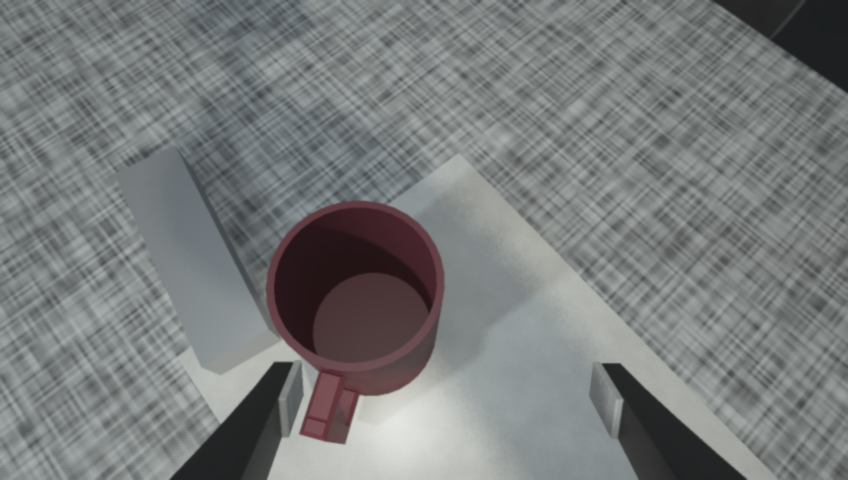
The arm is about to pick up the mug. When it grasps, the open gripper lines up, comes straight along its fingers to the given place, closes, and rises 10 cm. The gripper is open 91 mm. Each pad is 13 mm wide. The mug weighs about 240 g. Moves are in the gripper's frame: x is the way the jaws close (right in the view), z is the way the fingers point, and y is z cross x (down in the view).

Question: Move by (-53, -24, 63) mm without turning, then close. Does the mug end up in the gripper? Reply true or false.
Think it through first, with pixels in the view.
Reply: Open fingertips: (202, 240) and (423, 242)
Their height above the table: 121 mm
Way in: clear.
Between the pads: nothing. They close 21 mm short of it.
Answer: false

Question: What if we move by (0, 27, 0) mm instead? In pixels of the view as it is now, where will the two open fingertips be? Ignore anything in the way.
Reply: (307, 448) and (581, 448)

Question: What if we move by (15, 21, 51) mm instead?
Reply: (367, 352) and (583, 353)

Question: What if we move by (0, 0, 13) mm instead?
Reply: (311, 355) and (578, 356)
